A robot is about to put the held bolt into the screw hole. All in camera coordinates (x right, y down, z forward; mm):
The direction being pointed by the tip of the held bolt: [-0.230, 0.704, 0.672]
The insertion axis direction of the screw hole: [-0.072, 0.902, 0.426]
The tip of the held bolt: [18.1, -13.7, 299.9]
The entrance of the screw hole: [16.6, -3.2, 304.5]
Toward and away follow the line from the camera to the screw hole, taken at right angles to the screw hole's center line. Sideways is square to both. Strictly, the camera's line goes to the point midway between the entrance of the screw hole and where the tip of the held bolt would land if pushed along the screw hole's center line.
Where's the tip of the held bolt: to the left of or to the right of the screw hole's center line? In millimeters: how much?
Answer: right, 1 mm
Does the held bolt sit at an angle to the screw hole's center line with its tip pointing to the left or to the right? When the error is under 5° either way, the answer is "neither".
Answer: left
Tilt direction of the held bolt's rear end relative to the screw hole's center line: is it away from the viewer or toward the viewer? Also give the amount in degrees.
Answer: toward, 17°
